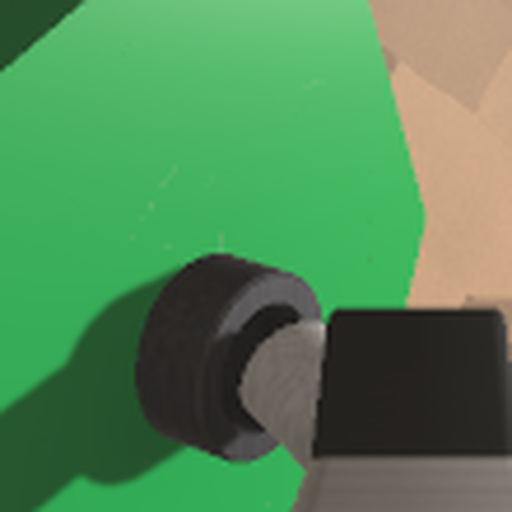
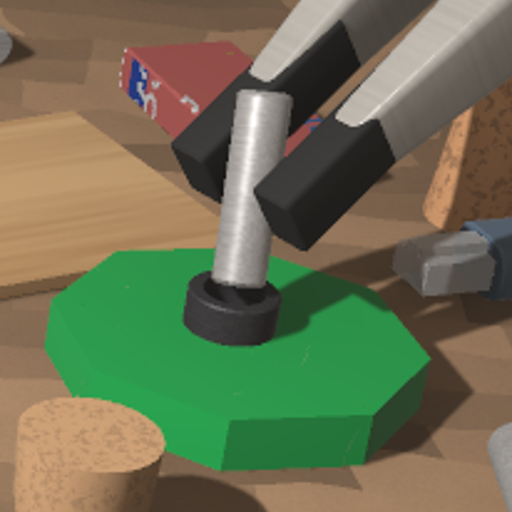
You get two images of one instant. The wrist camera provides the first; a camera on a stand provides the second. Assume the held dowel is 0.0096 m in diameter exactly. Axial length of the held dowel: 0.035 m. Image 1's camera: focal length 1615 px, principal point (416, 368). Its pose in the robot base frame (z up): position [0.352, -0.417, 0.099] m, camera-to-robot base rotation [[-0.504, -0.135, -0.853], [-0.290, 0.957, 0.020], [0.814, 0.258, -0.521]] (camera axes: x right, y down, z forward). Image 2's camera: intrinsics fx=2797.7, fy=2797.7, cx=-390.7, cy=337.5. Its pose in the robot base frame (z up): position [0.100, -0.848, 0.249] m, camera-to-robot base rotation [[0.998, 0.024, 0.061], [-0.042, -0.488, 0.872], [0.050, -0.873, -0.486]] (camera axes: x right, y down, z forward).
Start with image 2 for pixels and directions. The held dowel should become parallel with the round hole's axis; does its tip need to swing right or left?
Left
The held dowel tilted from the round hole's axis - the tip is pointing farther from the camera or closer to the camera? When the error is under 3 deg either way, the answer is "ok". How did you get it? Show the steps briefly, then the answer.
If it were straight, the held dowel would be seen about 63° from end-on
It's seen about 85° from end-on
Its rear end leans 85 - 63 = 22° farther from the camera, so its tip points closer to the camera
Answer: Closer
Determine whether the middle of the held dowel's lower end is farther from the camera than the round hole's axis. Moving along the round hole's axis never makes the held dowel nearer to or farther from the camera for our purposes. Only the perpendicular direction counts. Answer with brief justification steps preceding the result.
Image 2: tip at (238, 284), round hole at (235, 290)
Image 1: tip at (283, 364), round hole at (266, 369)
Let g be the gap along the axis, d the offset away from image 2's camera, and s the offset to the right in image 2
s ≈ 0.3 mm
In image 2 it looks 1.1 mm out along the axis: 0.89 g + 0.45 d = 1.1
In image 1 it looks -0.8 mm across the axis (down is positive): 0.97 d - 0.25 s = -0.8
Solving: g = 1.6 mm, d = -0.7 mm
Answer: No
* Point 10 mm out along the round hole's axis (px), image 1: (360, 401)
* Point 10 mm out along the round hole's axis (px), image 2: (244, 240)
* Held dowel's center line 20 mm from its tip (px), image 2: (254, 173)
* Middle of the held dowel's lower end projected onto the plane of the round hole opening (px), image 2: (236, 292)
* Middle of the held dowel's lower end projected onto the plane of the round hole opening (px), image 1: (268, 359)
